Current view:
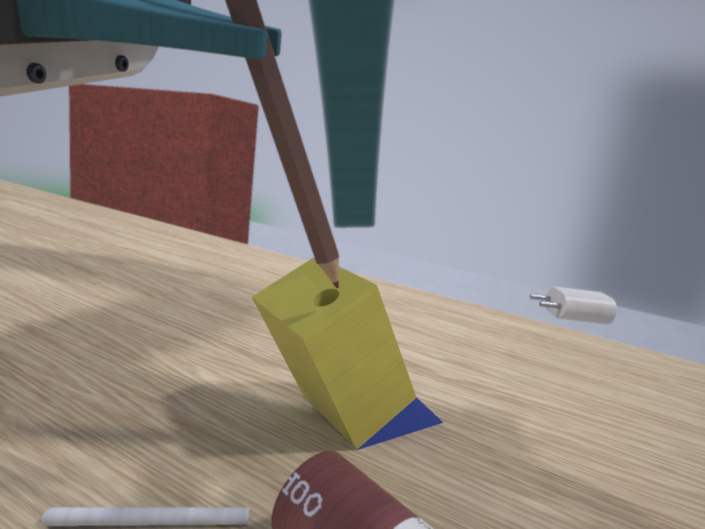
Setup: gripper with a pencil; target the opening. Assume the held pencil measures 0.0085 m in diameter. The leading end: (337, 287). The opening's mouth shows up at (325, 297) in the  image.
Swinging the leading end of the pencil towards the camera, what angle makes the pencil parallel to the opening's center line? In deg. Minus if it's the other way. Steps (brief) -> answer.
Leading end at (337, 287)
50 mm back along its center line: (286, 134)
If it were straight, that would be at (277, 140)
The difference has a component of 4.3 px farther from the camera
At about 0.8 px/mm, that's 4.3 / 0.8 = 5.4 mm
Its tail end leans asin(5.4 / 50) = 6° that way, so its leading end points closer to the camera
Answer: -6
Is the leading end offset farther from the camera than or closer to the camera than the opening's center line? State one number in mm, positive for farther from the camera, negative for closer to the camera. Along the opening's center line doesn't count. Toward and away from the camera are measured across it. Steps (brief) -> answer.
Leading end at (337, 287), opening at (325, 297)
Gap along the axis ≈ 5.4 mm
Pushed straight in, it lands at (342, 300)
Its miss has a component of 9.8 px closer to the camera
Scale that way ≈ 1.61 px/mm
Offset = 9.8 / 1.61 = 6.1 mm
Answer: -6.1
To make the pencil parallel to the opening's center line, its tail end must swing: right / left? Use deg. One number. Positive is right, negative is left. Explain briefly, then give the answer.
Leading end at (337, 287)
50 mm back along its center line: (286, 134)
If it were straight, that would be at (277, 140)
The difference has a component of 10.6 px right
At about 3.64 px/mm, that's 10.6 / 3.64 = 2.9 mm
Its tail end leans asin(2.9 / 50) = 3° that way, so its leading end points left
Answer: -3
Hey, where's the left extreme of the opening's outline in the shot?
(312, 302)
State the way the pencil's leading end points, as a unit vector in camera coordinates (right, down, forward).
[0.28, 0.88, 0.39]
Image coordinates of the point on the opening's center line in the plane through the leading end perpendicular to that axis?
(320, 284)
